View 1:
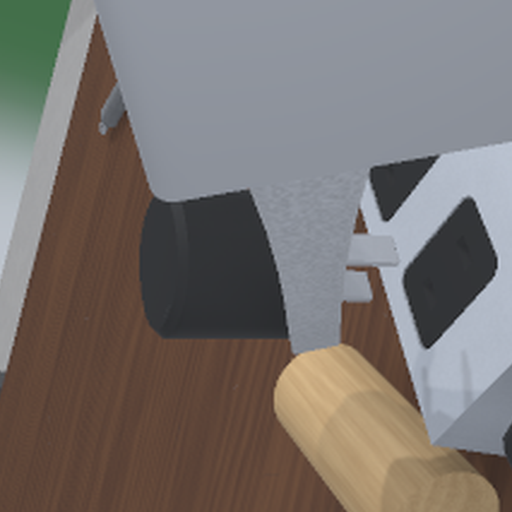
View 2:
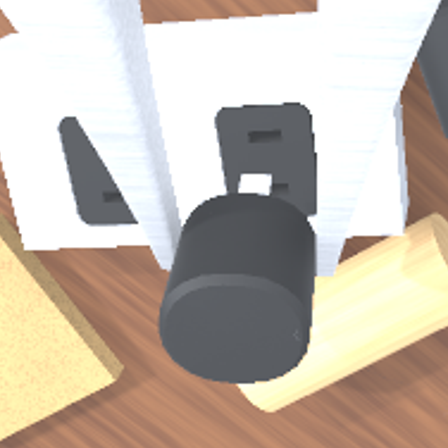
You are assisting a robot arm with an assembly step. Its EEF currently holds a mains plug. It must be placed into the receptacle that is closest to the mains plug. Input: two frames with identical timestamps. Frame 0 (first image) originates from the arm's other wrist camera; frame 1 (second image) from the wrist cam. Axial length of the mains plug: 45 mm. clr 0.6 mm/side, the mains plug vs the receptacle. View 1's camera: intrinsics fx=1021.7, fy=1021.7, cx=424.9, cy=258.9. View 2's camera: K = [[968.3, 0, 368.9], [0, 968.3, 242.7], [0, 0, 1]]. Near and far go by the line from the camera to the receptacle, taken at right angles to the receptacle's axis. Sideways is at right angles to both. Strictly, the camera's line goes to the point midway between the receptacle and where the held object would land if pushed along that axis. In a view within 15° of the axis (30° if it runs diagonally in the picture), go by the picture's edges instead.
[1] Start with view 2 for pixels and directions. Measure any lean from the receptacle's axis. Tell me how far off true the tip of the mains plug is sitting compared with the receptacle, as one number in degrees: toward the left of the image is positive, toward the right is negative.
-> 10°

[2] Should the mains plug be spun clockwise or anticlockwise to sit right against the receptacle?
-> anticlockwise

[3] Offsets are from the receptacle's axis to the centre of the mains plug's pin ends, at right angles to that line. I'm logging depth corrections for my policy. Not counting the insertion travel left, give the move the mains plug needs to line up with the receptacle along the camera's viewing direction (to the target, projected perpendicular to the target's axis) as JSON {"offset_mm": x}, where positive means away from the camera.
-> {"offset_mm": -3.5}

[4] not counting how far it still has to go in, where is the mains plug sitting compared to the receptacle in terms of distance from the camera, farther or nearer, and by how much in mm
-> farther, 3.5 mm

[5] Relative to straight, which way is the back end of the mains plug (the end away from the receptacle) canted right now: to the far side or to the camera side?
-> Far side

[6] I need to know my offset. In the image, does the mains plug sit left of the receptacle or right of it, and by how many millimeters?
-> Right of it, 1.8 mm

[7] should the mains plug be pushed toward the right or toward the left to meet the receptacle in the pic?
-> toward the left

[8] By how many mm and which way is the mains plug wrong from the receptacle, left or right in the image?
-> 1.8 mm right
